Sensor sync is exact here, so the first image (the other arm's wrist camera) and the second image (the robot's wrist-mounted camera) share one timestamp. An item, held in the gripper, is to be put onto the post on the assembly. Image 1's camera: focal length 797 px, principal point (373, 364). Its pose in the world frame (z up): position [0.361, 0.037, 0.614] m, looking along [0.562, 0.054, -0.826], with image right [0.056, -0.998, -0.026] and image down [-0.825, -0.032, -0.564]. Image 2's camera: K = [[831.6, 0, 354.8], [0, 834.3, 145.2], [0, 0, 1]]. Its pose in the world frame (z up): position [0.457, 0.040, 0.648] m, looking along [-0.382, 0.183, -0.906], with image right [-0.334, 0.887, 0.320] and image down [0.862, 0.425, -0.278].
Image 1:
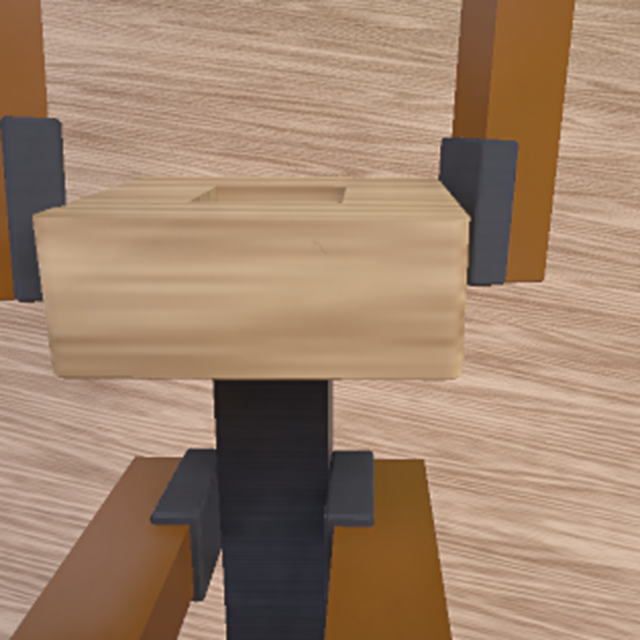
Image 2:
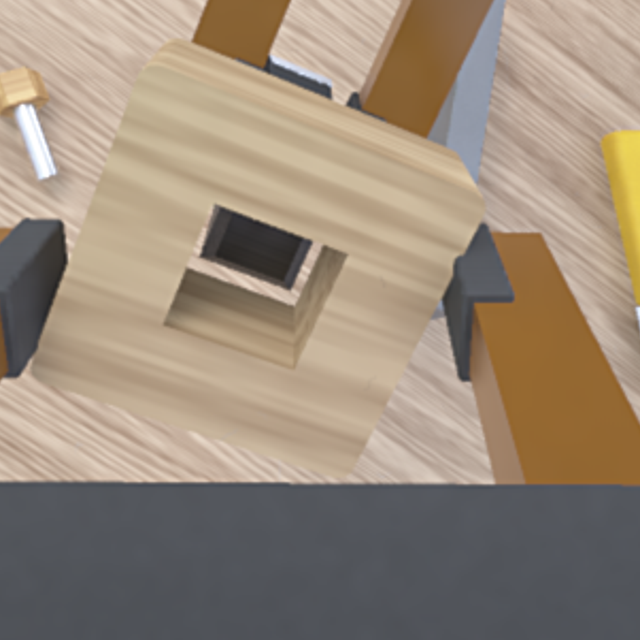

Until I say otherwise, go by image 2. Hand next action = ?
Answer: It's lined up and straight, so push it straight on.

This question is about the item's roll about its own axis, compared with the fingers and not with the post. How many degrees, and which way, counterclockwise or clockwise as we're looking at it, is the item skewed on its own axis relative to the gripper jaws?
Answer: 23 degrees clockwise

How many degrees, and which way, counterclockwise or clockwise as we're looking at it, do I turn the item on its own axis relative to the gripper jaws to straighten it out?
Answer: 23 degrees counterclockwise

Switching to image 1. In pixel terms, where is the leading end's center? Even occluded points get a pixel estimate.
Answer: (278, 324)

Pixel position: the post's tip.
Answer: (275, 326)

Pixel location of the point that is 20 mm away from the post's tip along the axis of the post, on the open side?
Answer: (271, 179)

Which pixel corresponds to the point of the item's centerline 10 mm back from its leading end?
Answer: (276, 252)

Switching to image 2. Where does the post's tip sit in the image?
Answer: (263, 237)

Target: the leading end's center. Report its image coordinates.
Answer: (261, 234)

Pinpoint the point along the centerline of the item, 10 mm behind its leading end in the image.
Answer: (257, 263)

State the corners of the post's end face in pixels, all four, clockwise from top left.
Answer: (241, 192), (311, 219), (283, 282), (214, 256)

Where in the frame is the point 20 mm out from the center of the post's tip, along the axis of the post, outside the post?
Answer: (254, 301)

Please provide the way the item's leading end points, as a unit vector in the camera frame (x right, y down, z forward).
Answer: [-0.06, -0.30, 0.95]

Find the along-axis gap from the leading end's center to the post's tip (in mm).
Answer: 0.5

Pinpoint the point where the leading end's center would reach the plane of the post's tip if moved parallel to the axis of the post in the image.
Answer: (261, 232)

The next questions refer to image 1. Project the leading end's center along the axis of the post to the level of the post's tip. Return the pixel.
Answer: (278, 327)
